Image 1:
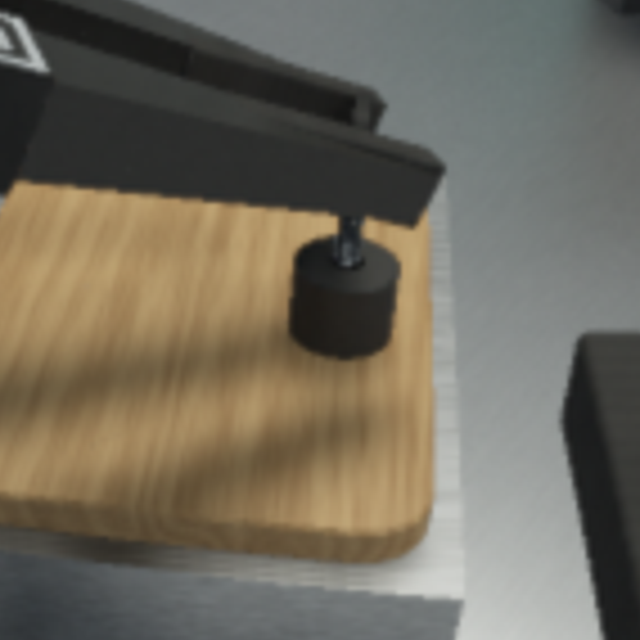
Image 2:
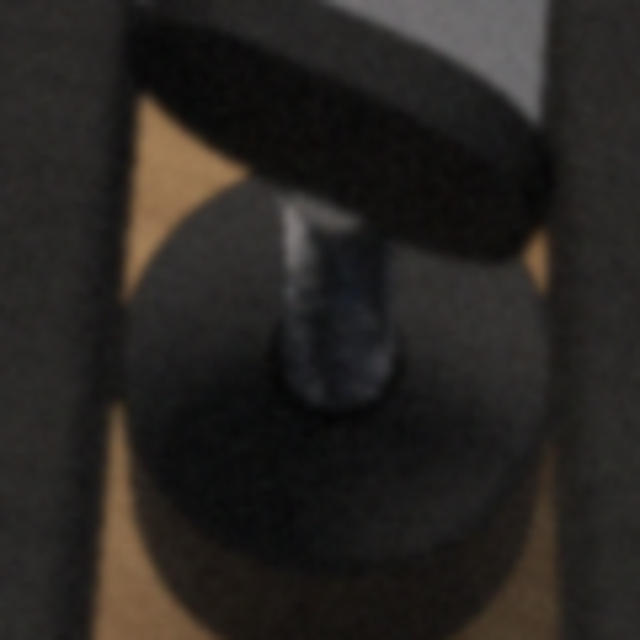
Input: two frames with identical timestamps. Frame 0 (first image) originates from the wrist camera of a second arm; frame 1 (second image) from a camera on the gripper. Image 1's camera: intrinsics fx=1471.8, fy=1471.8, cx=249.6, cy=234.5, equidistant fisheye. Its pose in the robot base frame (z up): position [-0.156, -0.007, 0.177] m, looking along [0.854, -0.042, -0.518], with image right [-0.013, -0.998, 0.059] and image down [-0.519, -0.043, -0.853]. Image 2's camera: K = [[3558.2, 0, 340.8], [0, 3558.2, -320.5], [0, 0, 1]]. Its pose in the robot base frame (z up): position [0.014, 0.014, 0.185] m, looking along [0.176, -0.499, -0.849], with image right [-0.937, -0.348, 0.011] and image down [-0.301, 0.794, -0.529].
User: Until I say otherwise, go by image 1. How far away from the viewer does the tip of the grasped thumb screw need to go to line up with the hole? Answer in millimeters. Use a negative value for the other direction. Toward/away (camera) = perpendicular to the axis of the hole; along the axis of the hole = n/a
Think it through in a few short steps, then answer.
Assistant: Image 1: bottom at [346, 259], hole at [347, 261]
Image 2: bottom at [336, 356], hole at [336, 357]
Let g be the gap along the axis, d the offset away from image 1's camera, and s the offset to the right in image 1
s ≈ -0.1 mm
In image 1 it looks 0.3 mm out along the axis: 0.85 g + 0.53 d = 0.3
In image 2 it looks 0.0 mm across the axis (right is positive): -0.9 d + 0.44 s = 0.0
Solving: g = 0.4 mm, d = 0.0 mm
Answer: 0.0

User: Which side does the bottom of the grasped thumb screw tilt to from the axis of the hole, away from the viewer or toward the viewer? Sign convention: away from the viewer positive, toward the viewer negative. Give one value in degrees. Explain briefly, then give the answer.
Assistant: If it were straight, the grasped thumb screw would be seen about 58° from end-on
It's seen about 58° from end-on
Its back end leans 58 - 58 = 0°
Answer: 0

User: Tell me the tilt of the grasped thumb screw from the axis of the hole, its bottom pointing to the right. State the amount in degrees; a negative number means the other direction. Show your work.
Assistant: Bottom at [346, 259]
20 mm back along its center line: [359, 140]
If it were straight, that would be at [359, 141]
The difference has a component of 0.0 px to the left
At about 6.99 px/mm, that's 0.0 / 6.99 = 0.0 mm
Its back end leans asin(0.0 / 20) = 0° that way
Answer: 0
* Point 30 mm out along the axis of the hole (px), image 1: [367, 80]
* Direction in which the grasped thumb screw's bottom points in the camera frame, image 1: [-0.06, 0.86, 0.52]
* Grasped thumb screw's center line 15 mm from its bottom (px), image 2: [339, 190]
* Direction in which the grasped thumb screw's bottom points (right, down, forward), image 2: [-0.01, 0.53, 0.85]
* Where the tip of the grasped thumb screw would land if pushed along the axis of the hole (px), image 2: [336, 360]
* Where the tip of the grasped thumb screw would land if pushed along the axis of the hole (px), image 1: [346, 261]

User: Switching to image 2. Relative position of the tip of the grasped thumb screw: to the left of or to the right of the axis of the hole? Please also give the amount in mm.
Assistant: 0.0 mm
